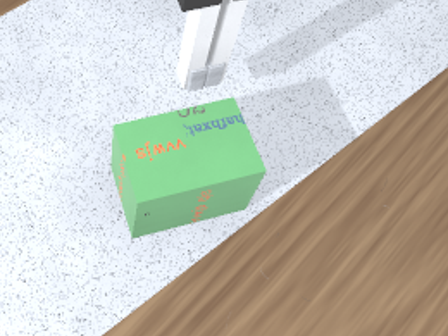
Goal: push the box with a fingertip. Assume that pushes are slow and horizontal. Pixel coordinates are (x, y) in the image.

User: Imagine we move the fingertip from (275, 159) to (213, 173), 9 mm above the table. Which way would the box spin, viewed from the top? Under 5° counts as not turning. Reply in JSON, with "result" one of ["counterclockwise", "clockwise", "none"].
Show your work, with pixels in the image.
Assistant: In the image, it goes mostly left.
The center of mass is at (182, 169). Projected to the push's height, it's at (178, 182).
The push's line passes through the center of mass.
Pushing left, through the center of mass, slides it with almost no turn.
Answer: {"result": "none"}
